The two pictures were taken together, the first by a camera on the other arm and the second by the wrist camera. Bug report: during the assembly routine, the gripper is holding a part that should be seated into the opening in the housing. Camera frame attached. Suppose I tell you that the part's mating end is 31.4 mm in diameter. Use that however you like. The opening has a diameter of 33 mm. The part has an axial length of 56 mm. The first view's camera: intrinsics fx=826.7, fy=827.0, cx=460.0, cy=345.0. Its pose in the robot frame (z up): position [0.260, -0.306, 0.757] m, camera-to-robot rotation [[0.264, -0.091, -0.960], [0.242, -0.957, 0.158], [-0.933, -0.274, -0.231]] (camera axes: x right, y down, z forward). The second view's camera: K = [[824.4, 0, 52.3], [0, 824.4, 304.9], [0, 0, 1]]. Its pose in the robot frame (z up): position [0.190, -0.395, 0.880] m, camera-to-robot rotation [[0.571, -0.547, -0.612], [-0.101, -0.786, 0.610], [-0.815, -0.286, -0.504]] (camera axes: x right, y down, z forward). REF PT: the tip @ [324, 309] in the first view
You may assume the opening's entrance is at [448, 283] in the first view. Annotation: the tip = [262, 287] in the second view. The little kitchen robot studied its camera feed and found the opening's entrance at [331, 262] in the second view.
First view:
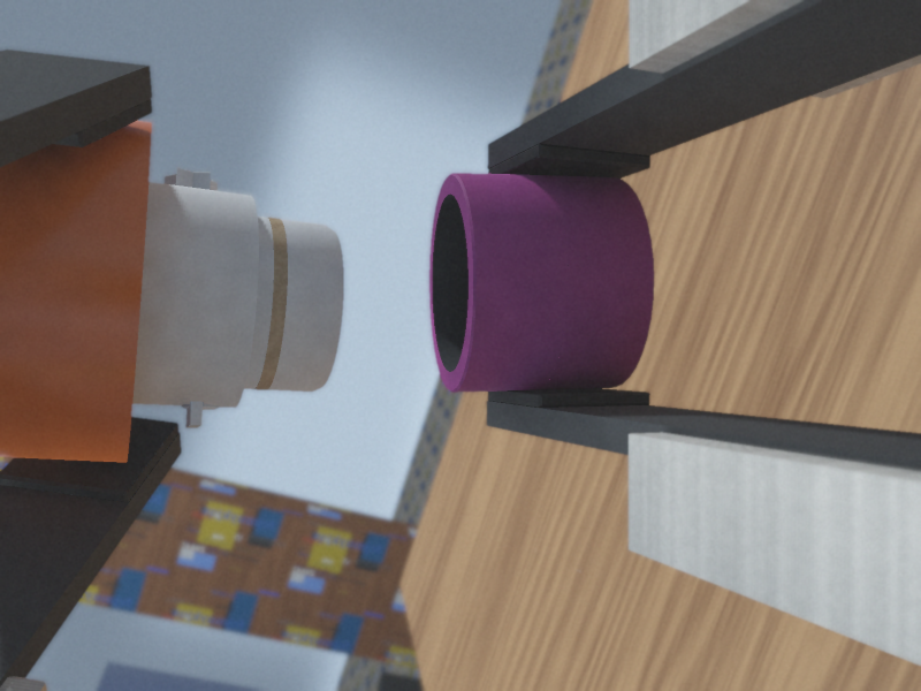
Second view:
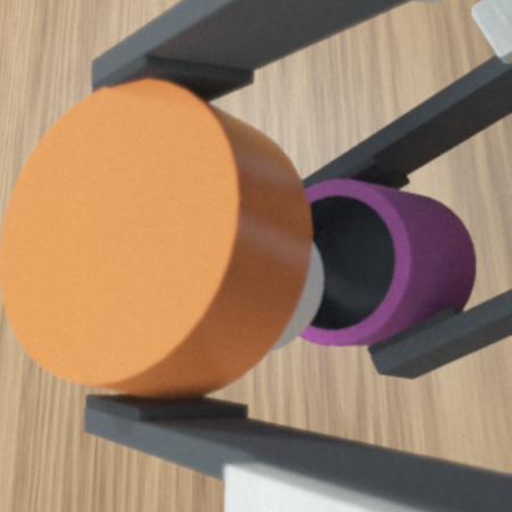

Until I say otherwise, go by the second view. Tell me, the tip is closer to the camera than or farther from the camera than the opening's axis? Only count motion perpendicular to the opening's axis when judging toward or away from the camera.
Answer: farther
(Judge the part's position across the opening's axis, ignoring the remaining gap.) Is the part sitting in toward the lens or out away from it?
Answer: out
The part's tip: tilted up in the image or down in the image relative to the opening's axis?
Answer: down
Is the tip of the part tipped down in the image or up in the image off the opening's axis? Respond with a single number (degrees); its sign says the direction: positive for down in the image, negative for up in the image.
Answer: 9
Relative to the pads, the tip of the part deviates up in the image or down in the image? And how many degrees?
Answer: down, 9 degrees
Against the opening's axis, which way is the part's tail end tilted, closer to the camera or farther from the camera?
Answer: closer
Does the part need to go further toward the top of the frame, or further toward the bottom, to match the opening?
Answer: Further toward the top
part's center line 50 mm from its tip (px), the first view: [25, 283]
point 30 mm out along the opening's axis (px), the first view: [284, 283]
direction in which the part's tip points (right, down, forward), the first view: [0.92, 0.07, 0.38]
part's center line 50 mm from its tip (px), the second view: [123, 237]
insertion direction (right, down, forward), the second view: [0.78, 0.02, 0.63]
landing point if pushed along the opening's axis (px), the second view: [319, 290]
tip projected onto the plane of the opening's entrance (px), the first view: [442, 308]
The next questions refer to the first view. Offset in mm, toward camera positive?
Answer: -5.8 mm
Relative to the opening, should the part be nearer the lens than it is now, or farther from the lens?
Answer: Nearer
